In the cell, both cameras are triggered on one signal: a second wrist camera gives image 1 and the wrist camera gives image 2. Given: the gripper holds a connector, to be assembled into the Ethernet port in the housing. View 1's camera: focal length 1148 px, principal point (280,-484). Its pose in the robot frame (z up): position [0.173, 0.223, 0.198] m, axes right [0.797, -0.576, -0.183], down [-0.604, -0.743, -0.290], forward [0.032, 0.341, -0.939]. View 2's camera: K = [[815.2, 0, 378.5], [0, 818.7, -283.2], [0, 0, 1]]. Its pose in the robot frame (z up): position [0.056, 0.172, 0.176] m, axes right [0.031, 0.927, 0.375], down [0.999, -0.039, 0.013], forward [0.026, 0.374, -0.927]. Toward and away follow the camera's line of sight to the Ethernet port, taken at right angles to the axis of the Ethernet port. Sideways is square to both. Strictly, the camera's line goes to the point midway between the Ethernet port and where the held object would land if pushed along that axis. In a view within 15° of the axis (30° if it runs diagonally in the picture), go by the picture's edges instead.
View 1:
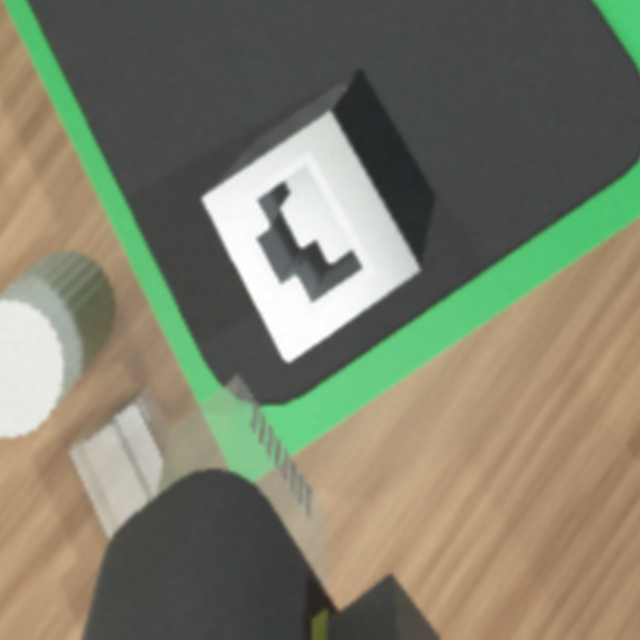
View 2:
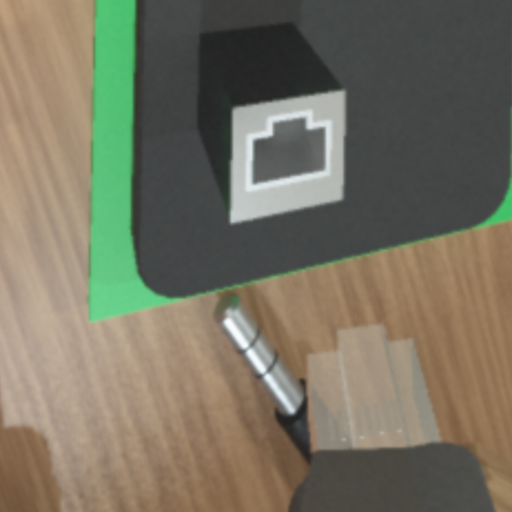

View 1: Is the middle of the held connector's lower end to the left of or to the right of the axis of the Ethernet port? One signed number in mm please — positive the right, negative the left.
+4.1

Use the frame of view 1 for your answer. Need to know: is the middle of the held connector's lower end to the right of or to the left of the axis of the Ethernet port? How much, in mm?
4.1 mm right

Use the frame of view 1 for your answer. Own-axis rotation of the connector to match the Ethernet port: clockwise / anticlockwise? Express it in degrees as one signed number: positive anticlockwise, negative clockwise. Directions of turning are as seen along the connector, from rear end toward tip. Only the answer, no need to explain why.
-2

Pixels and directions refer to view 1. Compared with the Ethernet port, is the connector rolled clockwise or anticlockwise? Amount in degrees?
2° anticlockwise

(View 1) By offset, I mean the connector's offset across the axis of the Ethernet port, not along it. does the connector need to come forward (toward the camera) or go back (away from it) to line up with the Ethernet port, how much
forward, 2.4 mm

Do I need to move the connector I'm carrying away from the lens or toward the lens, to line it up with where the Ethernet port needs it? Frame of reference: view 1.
I need to move it toward the lens.

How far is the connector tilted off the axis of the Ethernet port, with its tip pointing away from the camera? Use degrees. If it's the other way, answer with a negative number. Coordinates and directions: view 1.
-3

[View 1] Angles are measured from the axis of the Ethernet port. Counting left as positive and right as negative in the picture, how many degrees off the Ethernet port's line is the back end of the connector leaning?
-11°
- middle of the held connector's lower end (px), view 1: (248,467)
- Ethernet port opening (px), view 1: (309,233)
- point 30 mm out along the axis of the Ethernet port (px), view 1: (256,330)
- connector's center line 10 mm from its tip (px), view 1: (238,564)
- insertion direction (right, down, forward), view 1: [0.18, 0.29, 0.94]
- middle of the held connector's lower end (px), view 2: (360,373)
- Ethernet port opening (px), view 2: (289,155)
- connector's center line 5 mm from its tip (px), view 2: (367,414)
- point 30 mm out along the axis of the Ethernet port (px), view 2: (353,274)
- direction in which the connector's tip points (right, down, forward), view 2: [-0.18, -0.05, 0.98]
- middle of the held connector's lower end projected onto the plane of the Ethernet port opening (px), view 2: (260,159)
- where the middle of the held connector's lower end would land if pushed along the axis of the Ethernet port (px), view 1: (330,274)

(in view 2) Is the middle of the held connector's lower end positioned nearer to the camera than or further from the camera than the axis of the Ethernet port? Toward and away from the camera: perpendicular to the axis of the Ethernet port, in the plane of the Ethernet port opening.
nearer

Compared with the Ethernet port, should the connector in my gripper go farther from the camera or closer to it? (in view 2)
It should go farther from the camera.
